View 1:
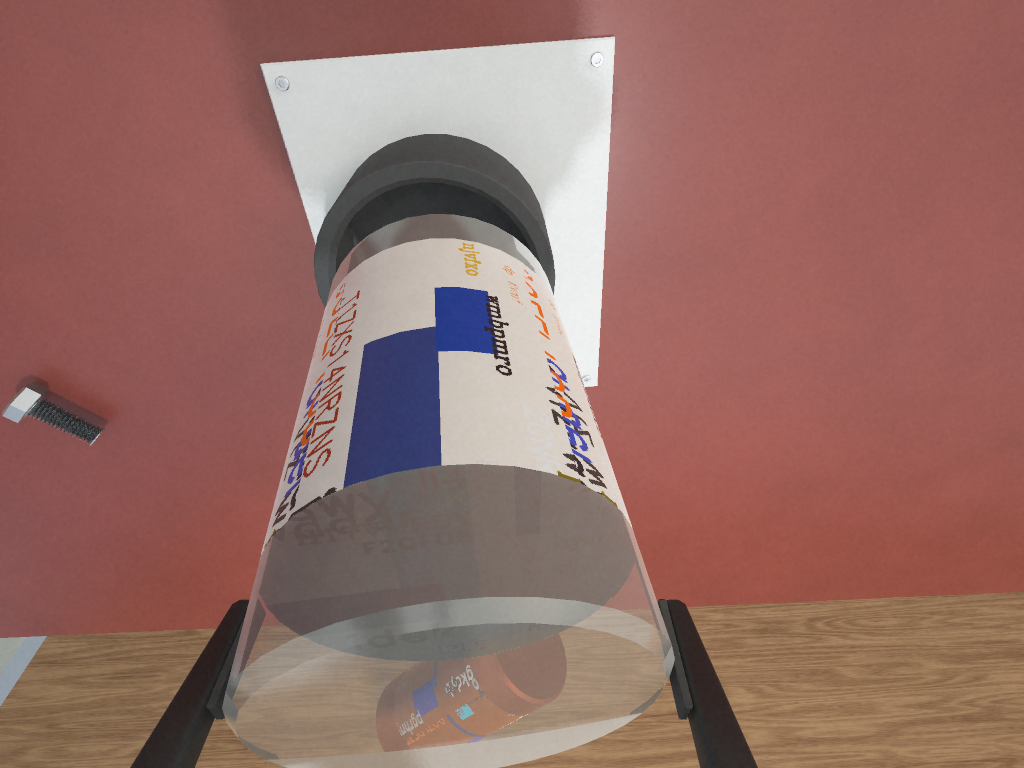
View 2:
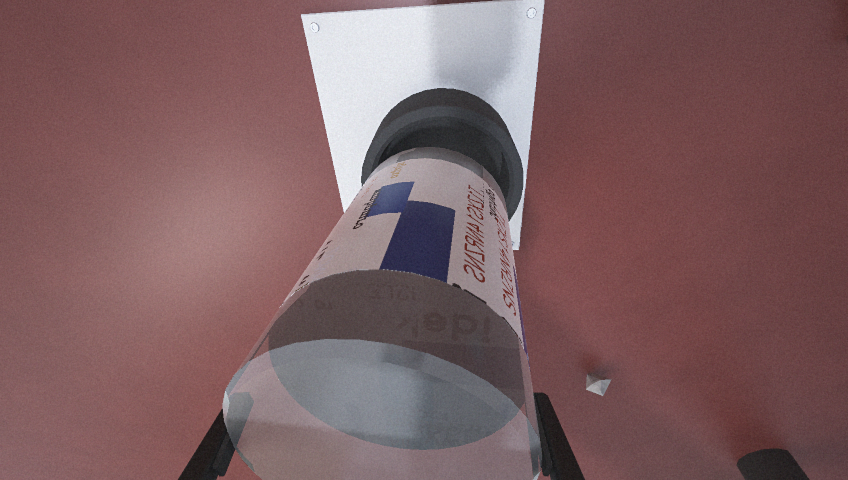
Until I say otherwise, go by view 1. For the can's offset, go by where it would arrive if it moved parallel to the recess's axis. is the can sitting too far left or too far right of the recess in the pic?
too far right
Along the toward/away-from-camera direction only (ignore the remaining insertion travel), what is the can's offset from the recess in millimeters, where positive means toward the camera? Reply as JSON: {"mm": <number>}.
{"mm": 3.0}
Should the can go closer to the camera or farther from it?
Farther
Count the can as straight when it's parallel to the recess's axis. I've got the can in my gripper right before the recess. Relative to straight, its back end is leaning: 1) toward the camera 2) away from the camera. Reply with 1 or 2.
2
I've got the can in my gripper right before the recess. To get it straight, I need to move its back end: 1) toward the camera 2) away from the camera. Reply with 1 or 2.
1
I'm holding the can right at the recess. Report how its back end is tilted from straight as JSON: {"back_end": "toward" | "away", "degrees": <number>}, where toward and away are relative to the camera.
{"back_end": "away", "degrees": 2}
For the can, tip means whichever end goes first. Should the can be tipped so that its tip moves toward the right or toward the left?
Its tip should move toward the right.
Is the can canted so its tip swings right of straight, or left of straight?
Left
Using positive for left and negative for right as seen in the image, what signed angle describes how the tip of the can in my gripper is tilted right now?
5°
